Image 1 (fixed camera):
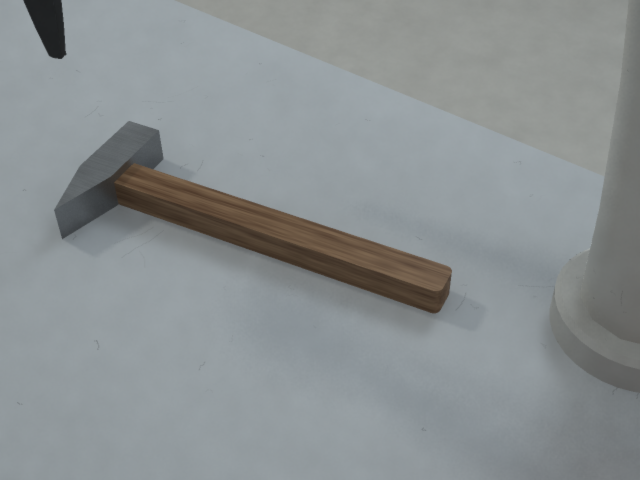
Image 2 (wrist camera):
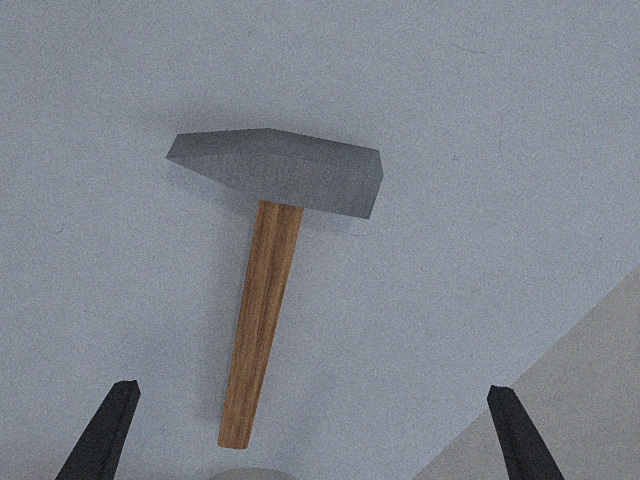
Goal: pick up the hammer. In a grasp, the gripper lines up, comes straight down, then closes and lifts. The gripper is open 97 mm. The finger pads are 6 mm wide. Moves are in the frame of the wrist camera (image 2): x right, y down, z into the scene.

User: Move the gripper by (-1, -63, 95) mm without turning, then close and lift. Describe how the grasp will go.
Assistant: It's held firmly, and lifts cleanly.

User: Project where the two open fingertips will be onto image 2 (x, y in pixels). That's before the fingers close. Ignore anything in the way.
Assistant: (210, 191) and (419, 195)
